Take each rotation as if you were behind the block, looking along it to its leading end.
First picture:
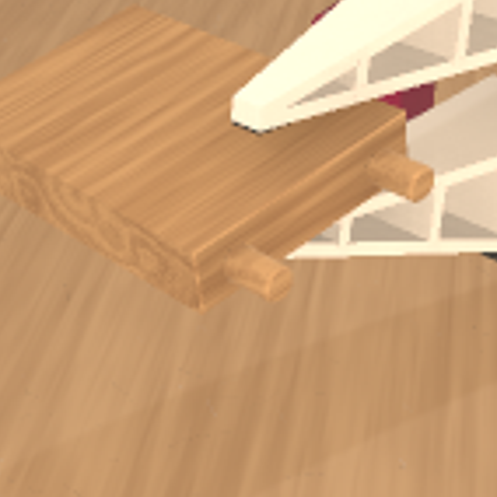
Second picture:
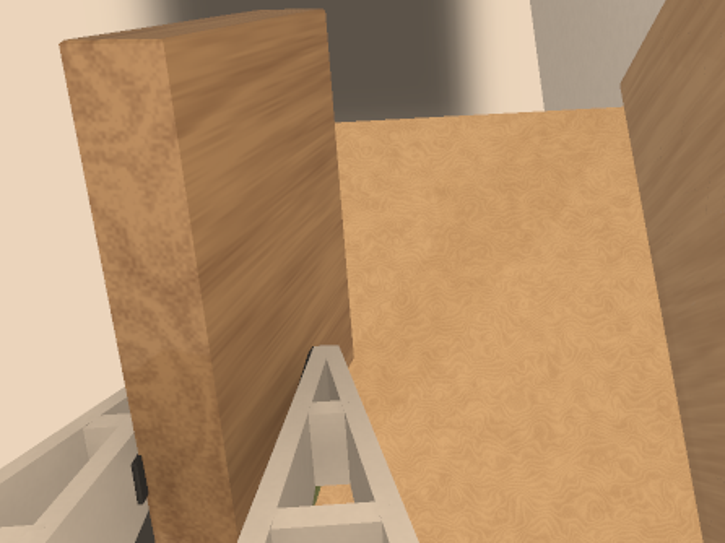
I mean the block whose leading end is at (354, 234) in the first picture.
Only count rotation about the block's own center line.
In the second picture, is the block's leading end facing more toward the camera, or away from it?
away

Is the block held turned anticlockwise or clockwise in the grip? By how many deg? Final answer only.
clockwise, 13°

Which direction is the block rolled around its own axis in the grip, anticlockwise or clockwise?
clockwise
